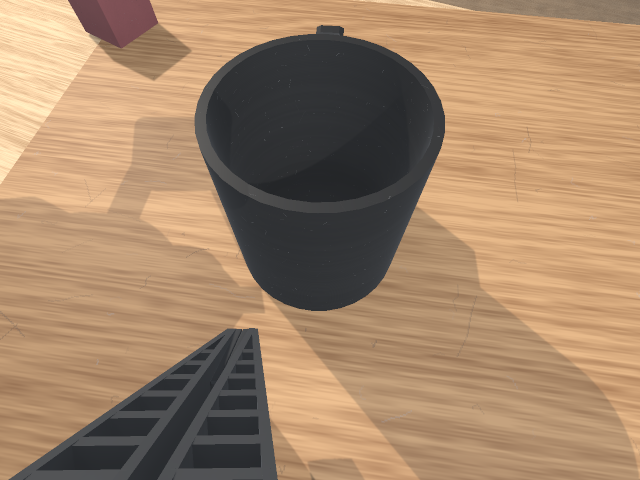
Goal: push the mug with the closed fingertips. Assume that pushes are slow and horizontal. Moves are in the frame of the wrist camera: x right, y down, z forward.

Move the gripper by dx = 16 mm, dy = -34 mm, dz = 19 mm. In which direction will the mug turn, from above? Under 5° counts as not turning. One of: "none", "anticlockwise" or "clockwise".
none

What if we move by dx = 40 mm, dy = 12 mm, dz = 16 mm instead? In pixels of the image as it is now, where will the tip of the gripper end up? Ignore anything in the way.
(350, 361)

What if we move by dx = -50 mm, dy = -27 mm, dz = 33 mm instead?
(148, 262)

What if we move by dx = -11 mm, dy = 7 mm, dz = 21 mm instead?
(226, 345)
